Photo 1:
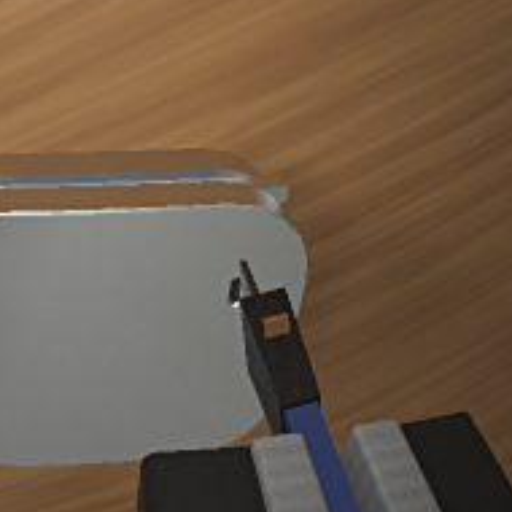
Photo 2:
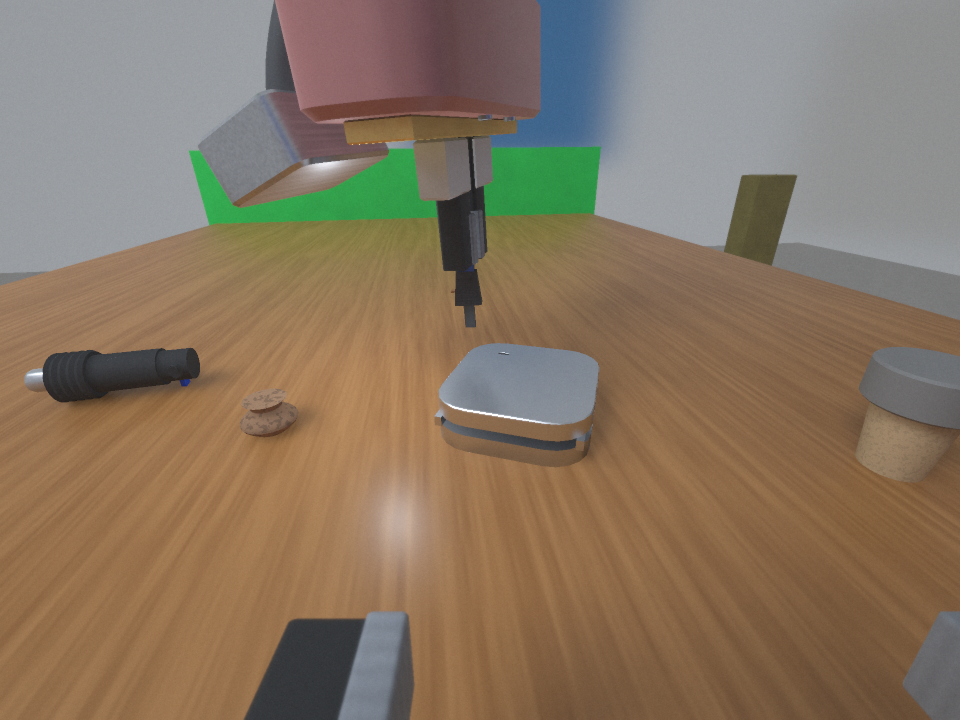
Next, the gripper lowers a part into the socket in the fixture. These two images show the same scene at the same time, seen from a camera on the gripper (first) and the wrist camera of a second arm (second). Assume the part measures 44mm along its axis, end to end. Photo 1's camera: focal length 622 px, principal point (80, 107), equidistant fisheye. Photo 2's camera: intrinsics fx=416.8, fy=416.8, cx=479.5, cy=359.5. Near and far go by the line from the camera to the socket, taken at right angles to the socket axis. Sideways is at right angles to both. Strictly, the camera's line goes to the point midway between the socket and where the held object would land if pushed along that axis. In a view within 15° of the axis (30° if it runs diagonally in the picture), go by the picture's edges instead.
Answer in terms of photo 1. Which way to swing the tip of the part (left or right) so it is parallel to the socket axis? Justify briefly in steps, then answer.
Tip at (244, 274)
30 mm back along its center line: (306, 442)
If it were straight, that would be at (321, 446)
The difference has a component of 12.8 px left
At about 10.0 px/mm, that's 12.8 / 10.0 = 1.3 mm
Its rear end leans asin(1.3 / 30) = 2° that way, so its tip points right
=> left
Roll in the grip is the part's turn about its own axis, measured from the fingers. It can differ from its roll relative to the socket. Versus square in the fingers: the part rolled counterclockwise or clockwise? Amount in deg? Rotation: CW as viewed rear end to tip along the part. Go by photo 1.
counterclockwise, 13°
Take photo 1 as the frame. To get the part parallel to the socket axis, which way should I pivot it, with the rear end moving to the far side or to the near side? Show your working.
Tip at (244, 274)
30 mm back along its center line: (306, 442)
If it were straight, that would be at (321, 446)
The difference has a component of 8.7 px to the near side
At about 4.83 px/mm, that's 8.7 / 4.83 = 1.8 mm
Its rear end leans asin(1.8 / 30) = 3° that way, so its tip points to the far side
=> far side
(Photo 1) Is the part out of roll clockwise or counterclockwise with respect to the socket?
counterclockwise
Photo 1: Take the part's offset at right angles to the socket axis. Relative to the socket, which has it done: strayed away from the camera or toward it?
toward
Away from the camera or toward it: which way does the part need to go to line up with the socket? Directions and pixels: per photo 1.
away
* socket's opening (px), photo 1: (235, 292)
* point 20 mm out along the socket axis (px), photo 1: (270, 376)
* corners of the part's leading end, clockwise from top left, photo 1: (237, 260), (246, 258), (250, 287), (241, 289)
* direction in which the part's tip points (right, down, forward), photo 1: [0.00, -0.35, 0.94]
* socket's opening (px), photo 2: (503, 353)
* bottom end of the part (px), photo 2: (470, 327)
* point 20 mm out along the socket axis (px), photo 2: (504, 315)
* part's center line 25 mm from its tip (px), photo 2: (466, 277)
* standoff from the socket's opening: 14.4 mm
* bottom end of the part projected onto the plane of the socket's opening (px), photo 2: (471, 353)
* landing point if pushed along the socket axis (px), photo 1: (218, 218)
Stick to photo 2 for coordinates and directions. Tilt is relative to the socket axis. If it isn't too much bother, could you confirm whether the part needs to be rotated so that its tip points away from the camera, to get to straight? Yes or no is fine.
No
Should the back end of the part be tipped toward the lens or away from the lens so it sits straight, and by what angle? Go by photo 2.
Away from the lens, 3°
